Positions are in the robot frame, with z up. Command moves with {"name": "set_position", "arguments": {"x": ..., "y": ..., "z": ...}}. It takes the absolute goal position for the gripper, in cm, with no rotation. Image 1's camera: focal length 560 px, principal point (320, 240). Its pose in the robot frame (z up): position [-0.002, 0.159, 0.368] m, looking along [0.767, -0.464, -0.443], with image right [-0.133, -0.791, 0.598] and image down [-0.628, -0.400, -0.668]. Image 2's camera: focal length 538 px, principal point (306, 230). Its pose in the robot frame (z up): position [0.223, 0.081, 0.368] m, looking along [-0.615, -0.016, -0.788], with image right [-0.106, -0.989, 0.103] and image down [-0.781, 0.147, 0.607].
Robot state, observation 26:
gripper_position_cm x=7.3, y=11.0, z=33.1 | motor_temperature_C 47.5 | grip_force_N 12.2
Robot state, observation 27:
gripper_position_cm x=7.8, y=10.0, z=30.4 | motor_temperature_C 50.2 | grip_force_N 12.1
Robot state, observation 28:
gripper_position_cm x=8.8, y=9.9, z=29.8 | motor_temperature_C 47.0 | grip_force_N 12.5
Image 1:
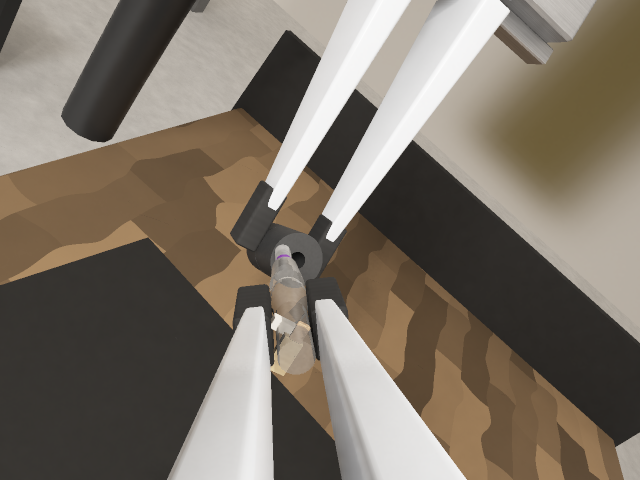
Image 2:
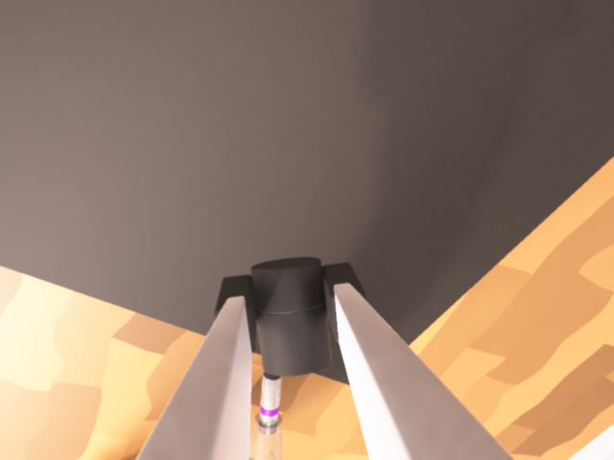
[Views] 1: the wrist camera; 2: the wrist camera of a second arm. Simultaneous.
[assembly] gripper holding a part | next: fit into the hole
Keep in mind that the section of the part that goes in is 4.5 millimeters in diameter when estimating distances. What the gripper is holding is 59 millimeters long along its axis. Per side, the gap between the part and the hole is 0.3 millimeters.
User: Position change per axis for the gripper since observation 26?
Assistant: x=1.5, y=-1.1, z=-3.3
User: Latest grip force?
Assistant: 12.5 N
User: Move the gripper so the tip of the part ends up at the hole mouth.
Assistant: {"name": "set_position", "arguments": {"x": 8.9, "y": 9.3, "z": 29.7}}
